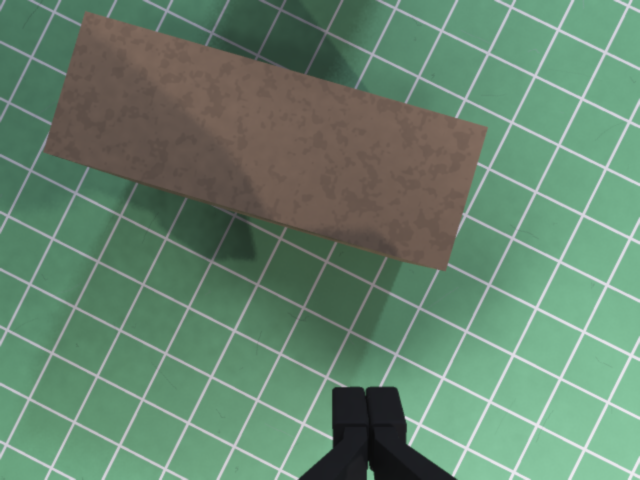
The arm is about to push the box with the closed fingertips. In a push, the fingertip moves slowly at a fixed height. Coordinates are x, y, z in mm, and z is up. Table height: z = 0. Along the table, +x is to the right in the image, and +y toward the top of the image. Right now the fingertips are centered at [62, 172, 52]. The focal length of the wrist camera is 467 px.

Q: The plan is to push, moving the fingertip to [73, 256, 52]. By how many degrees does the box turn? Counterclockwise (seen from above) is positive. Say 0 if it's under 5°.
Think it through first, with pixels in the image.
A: The push goes from [364, 409] to [402, 124].
In the image, it goes mostly up.
The center of mass is at [278, 163]. Projected to the push's height, it's at [272, 153].
The push's line passes right of the center of mass.
Pushing up, right of the center of mass, turns it counterclockwise.
Answer: 39
